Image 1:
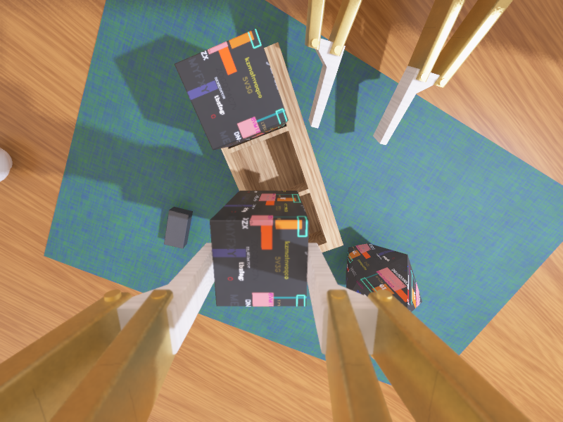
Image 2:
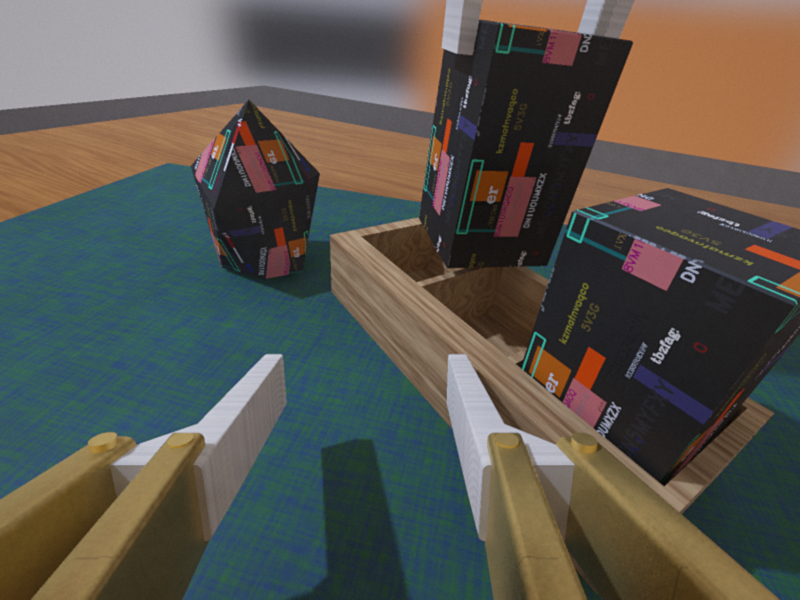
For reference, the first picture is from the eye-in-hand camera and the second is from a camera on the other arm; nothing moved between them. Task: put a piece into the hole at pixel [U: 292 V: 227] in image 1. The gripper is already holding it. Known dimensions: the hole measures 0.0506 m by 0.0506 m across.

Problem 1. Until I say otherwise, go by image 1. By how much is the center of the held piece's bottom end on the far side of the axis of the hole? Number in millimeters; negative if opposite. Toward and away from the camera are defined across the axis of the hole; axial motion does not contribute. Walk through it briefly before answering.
Image 1: leading end at x=268, y=218, hole at x=292, y=227
Image 2: leading end at x=478, y=241, hole at x=428, y=246
Let g be the gap along the axis, d the offset away from image 1's camera, and s the offset to the right in image 1
s ≈ -19.6 mm
In image 1 it looks -11.9 mm out along the axis: 0.37 g + 0.92 d + 0.11 s = -11.9
In image 2 it looks 5.3 mm out along the axis: 0.9 g + 0.4 d - 0.18 s = 5.3
Solving: g = 8.1 mm, d = -13.9 mm
Answer: -13.9
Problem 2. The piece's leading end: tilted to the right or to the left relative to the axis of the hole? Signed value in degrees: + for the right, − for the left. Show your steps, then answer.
Leading end at x=268, y=218
50 mm back along its center line: x=265, y=239
If it were straight, that would be at x=267, y=243
The difference has a component of 2.0 px to the left
At about 1.54 px/mm, that's 2.0 / 1.54 = 1.3 mm
Its tail end leans asin(1.3 / 50) = 1° that way, so its leading end points to the right
Answer: 1
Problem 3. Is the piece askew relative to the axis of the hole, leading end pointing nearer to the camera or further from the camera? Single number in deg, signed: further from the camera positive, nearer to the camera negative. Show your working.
If it were straight, the piece would be seen about 19° from end-on
It's seen about 17° from end-on
Its tail end leans 19 - 17 = 2° nearer to the camera, so its leading end points further from the camera
Answer: 2
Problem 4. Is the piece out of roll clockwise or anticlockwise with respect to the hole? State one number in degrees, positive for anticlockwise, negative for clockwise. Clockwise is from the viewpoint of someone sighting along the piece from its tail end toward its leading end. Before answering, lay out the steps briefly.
Across its leading end, its midline runs from x=241, y=218 to x=296, y=218
Matched to the hole, that would run from x=243, y=227 to x=294, y=208
So it's rolled about 20° clockwise
Answer: -20
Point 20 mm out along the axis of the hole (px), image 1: x=293, y=236
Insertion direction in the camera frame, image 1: [-0.03, -0.30, 0.95]
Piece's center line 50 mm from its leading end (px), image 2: x=506, y=132
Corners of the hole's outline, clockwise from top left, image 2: x=360, y=236, x=437, y=220, x=499, y=258, x=416, y=282
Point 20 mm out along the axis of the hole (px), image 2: x=433, y=209
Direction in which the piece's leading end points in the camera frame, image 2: [-0.11, 0.80, 0.59]
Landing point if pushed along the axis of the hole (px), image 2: x=475, y=256
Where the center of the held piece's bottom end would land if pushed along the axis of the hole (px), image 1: x=269, y=215
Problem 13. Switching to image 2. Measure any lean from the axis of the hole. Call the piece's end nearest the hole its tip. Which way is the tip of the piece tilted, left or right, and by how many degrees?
Left, 3 degrees
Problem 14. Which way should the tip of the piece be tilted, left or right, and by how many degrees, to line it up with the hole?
Right, 3 degrees
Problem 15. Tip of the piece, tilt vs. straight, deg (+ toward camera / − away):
-2°
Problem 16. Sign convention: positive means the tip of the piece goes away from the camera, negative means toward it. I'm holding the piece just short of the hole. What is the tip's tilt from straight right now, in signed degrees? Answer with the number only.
2
